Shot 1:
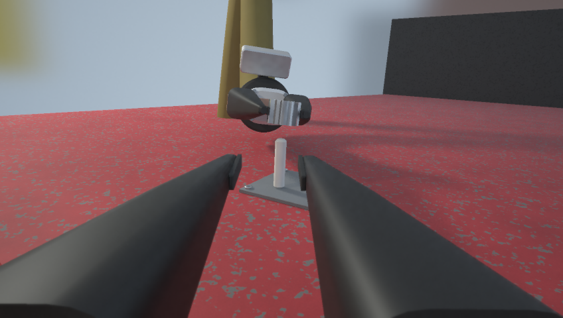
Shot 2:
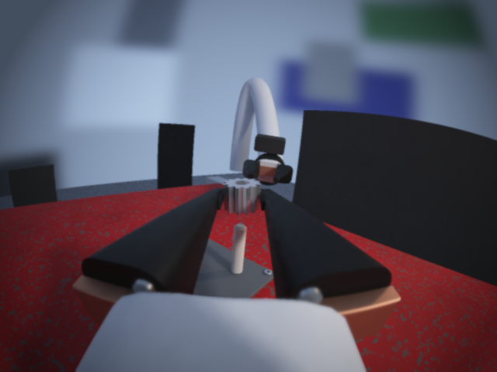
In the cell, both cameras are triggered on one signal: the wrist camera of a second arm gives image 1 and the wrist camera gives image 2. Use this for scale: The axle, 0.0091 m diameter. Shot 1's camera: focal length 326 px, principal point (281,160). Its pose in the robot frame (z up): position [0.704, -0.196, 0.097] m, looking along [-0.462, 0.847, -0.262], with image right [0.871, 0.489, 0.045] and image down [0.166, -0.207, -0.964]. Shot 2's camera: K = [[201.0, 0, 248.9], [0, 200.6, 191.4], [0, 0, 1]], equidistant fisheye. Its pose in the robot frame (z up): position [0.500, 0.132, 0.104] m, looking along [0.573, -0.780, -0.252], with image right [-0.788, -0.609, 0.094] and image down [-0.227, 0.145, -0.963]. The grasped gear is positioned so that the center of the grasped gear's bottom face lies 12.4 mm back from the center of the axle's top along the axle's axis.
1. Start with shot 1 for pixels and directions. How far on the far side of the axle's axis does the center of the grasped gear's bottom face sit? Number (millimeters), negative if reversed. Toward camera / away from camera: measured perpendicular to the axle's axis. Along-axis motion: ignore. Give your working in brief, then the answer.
Shot 1: lower end at (282,124), axle at (281,138)
Shot 2: lower end at (241,207), axle at (240,225)
Let g be the gap along the axis, d the offset away from shot 1's camera, and s the offset to the right in shot 1
s ≈ 0.6 mm
In shot 1 it looks 11.7 mm out along the axis: 0.98 g + 0.2 d = 11.7
In shot 2 it looks 12.3 mm out along the axis: 0.91 g - 0.41 d + 0.07 s = 12.3
Solving: g = 12.4 mm, d = -2.3 mm
Answer: -2.3
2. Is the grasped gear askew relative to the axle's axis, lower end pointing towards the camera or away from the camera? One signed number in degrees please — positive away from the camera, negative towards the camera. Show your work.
If it were straight, the grasped gear would be seen about 81° from end-on
It's seen about 86° from end-on
Its rear end leans 86 - 81 = 5° away from the camera, so its lower end points towards the camera
Answer: -5
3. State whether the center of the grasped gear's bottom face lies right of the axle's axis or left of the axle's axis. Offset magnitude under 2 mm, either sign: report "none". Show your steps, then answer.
Lower end at (282,124), axle at (281,138)
Gap along the axis ≈ 12.4 mm
Pushed straight on, it lands at (281,139)
Its miss has a component of 0.7 px right
Scale that way ≈ 1.25 px/mm
Offset = 0.7 / 1.25 = 0.6 mm
Answer: none
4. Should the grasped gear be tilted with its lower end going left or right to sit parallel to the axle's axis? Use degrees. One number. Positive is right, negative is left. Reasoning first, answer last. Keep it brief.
Lower end at (282,124)
10 mm back along its center line: (283,111)
If it were straight, that would be at (283,111)
The difference has a component of 0.9 px right
At about 1.28 px/mm, that's 0.9 / 1.28 = 0.7 mm
Its rear end leans asin(0.7 / 10) = 4° that way, so its lower end points left
Answer: 4
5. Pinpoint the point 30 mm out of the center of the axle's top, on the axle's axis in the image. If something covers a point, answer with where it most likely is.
(282,101)
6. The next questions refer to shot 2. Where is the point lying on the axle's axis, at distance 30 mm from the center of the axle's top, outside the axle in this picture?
(244,184)
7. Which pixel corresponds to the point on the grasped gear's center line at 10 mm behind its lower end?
(241,194)
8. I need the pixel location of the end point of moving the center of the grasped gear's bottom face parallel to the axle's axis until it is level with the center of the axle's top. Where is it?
(240,223)
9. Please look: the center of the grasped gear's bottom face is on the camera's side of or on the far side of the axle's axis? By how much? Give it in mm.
2.3 mm to the far side
